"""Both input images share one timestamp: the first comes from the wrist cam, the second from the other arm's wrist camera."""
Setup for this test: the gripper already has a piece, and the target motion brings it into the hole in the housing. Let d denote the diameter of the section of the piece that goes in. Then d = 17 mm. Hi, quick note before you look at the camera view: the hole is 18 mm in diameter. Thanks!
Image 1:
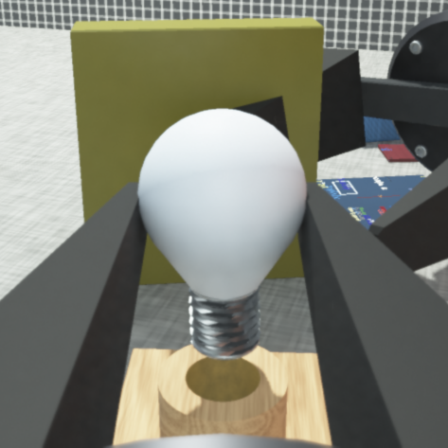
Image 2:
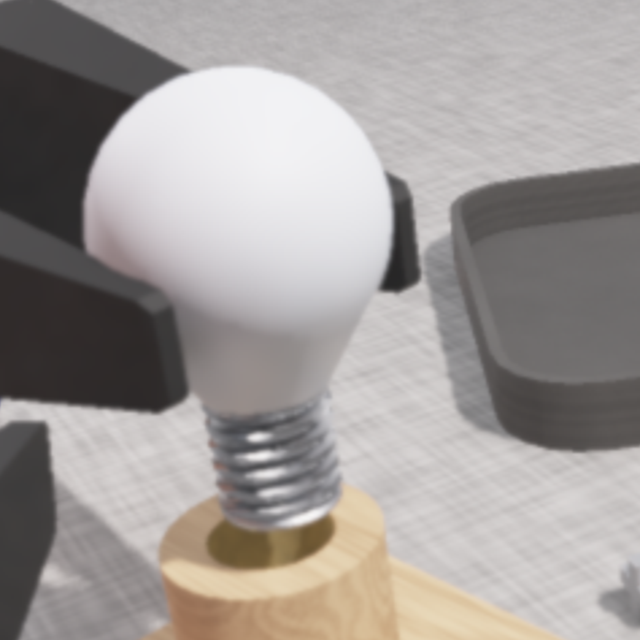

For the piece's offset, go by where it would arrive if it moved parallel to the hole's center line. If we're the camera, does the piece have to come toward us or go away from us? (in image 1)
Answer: toward us
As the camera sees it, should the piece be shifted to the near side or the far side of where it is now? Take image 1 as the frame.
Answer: the near side
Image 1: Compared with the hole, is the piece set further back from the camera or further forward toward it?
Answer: Further back
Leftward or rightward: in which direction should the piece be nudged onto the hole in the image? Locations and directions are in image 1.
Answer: Leftward
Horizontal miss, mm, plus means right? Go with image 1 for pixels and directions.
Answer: 0.7 mm
